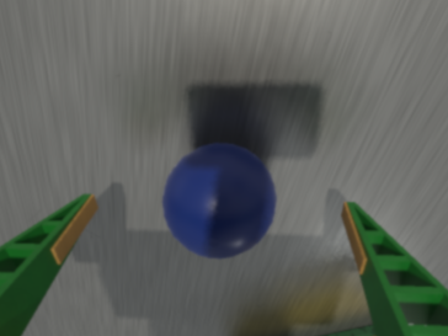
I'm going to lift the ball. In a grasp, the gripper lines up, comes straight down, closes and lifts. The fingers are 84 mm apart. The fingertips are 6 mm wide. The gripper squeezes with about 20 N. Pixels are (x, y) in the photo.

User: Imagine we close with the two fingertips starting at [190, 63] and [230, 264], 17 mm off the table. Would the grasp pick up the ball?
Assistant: Yes
